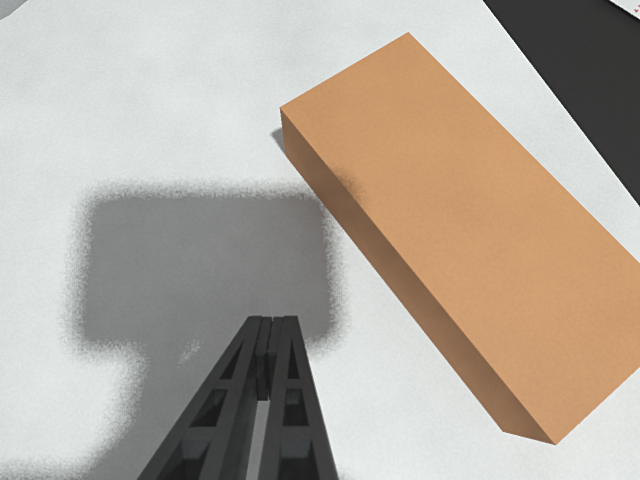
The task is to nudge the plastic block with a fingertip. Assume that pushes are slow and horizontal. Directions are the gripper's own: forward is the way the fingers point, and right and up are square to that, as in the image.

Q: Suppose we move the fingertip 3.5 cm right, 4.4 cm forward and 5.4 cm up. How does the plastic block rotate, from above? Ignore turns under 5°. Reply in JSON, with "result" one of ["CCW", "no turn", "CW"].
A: {"result": "CW"}

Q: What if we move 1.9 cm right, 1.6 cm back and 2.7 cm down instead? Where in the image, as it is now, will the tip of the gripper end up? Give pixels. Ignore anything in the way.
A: (350, 474)

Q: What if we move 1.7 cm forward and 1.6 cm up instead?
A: (277, 252)
